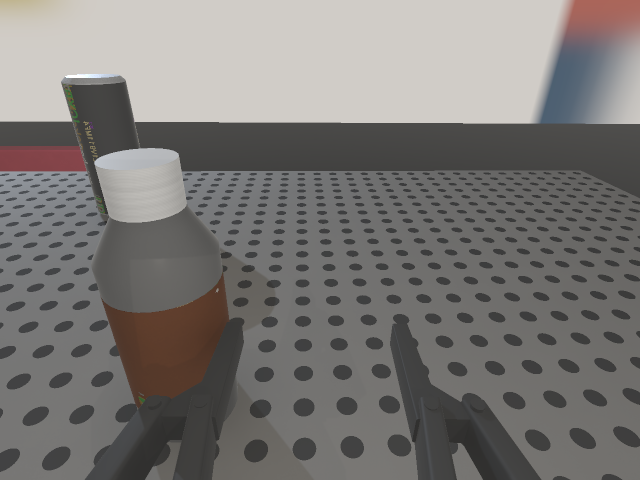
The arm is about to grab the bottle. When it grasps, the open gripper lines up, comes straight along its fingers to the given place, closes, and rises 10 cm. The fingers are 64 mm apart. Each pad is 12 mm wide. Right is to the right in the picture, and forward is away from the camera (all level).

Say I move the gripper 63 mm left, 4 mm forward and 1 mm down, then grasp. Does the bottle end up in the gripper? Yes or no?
Yes

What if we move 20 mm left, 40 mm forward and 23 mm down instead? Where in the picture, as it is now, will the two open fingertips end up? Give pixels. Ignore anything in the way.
(223, 314) and (338, 315)

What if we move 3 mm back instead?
(241, 337) and (392, 339)

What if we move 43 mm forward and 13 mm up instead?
(255, 256) and (379, 258)
